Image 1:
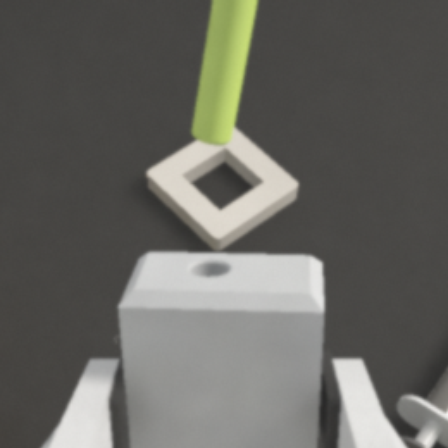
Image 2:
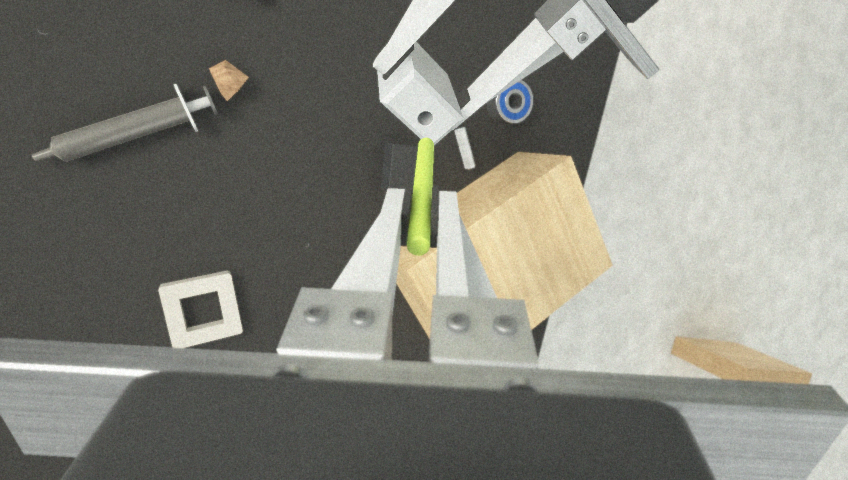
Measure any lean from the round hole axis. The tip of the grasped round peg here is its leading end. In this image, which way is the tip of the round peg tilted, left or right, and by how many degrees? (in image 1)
Left, 11 degrees
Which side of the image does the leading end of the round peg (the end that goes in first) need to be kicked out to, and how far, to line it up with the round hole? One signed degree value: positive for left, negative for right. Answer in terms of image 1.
-11°
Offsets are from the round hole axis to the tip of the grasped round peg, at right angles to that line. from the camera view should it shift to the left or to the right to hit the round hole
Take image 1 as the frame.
to the left
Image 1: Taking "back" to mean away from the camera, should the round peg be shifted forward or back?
forward
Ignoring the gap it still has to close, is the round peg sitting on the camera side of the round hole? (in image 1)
No
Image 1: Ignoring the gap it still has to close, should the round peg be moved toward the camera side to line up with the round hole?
Yes
